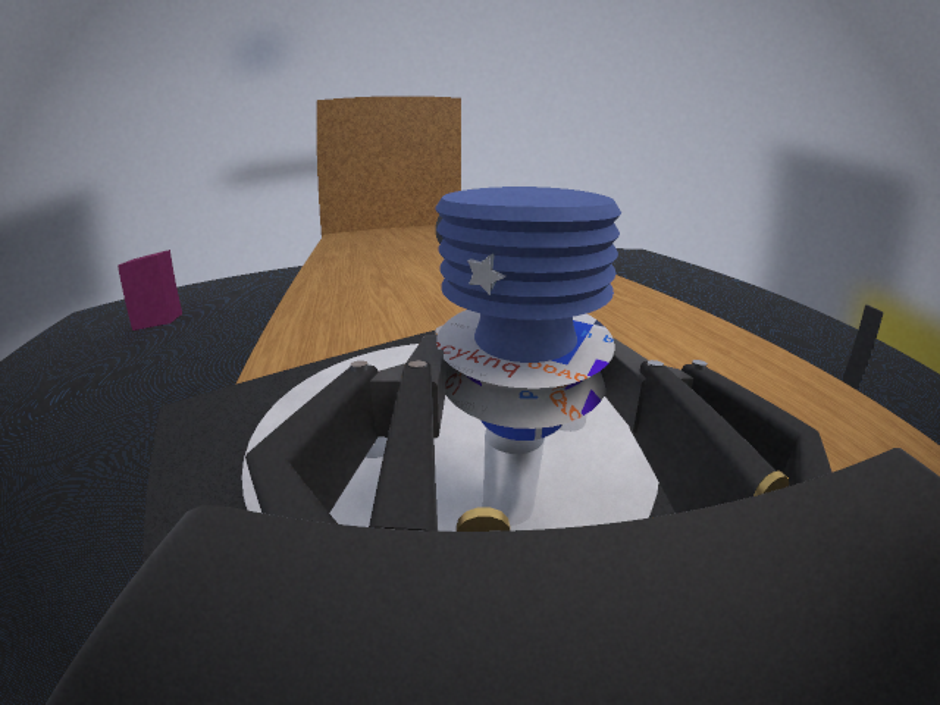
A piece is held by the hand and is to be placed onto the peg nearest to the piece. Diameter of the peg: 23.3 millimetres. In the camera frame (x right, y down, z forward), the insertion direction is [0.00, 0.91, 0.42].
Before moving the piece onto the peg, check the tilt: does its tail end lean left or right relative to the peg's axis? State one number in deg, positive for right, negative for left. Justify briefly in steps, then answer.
Bottom at [522, 410]
50 mm back along its center line: [527, 282]
If it were straight, that would be at [531, 277]
The difference has a component of 3.8 px left
At about 3.22 px/mm, that's 3.8 / 3.22 = 1.2 mm
Its tail end leans asin(1.2 / 50) = 1° that way, so its bottom points right
Answer: -1

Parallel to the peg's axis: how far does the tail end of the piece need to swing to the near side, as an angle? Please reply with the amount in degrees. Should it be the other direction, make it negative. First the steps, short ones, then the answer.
If it were straight, the piece would be seen about 57° from end-on
It's seen about 50° from end-on
Its tail end leans 57 - 50 = 7° to the near side, so its bottom points to the far side
Answer: -7

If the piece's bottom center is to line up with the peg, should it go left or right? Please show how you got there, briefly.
Bottom at [522, 410], peg at [514, 434]
Gap along the axis ≈ 11.4 mm
Pushed straight on, it lands at [520, 434]
Its miss has a component of 5.3 px right
Scale that way ≈ 2.57 px/mm
Offset = 5.3 / 2.57 = 2.1 mm
Answer: left
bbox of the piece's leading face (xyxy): [478, 384, 566, 441]
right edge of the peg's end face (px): [544, 437]
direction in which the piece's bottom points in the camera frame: [0.04, 0.86, 0.51]
